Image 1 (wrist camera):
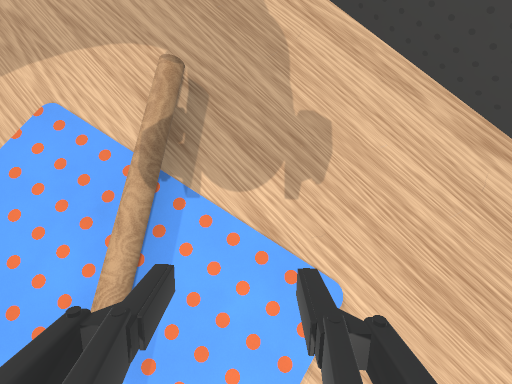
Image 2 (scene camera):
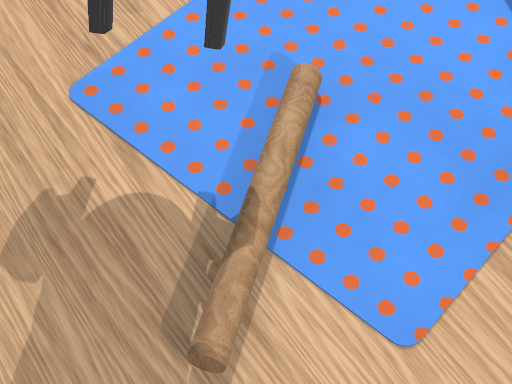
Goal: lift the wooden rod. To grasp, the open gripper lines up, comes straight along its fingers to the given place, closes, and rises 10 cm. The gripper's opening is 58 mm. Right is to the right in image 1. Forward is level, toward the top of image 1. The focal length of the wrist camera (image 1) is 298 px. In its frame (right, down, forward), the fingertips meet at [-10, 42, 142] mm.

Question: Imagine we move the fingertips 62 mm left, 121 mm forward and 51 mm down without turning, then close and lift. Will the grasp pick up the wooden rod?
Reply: Yes.

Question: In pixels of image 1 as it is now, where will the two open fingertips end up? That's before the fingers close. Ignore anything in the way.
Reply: [123, 112] and [199, 114]
